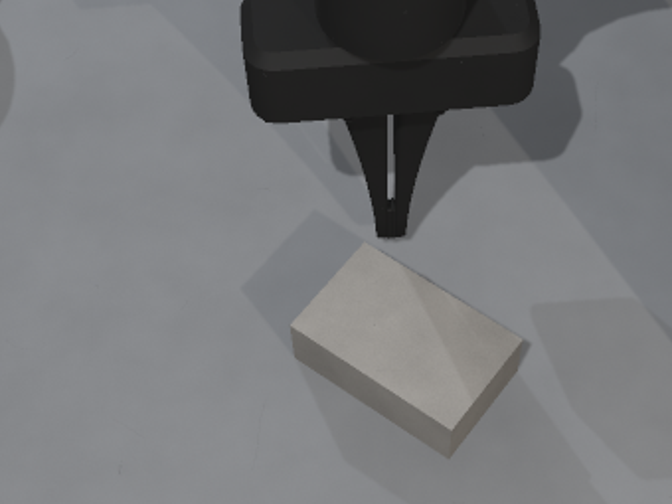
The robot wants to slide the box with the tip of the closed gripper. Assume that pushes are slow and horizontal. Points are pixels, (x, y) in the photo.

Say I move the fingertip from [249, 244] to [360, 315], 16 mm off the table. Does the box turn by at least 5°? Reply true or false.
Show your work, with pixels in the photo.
In the photo, it goes mostly right.
The center of mass is at [405, 348].
The push's line passes through the center of mass.
Pushing right, through the center of mass, slides it with almost no turn.
Answer: false
